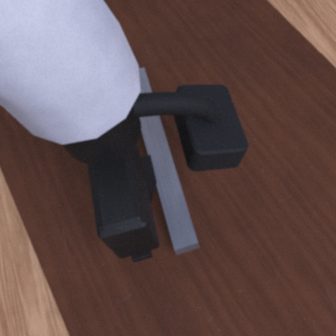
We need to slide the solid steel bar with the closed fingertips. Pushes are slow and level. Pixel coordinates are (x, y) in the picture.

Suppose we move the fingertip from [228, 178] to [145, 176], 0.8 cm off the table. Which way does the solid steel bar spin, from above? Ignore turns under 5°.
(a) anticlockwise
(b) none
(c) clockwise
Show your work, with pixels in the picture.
In the picture, it goes mostly left.
The center of mass is at [158, 150].
The push's line passes below the center of mass.
Pushing left, below the center of mass, turns it clockwise.
Answer: c
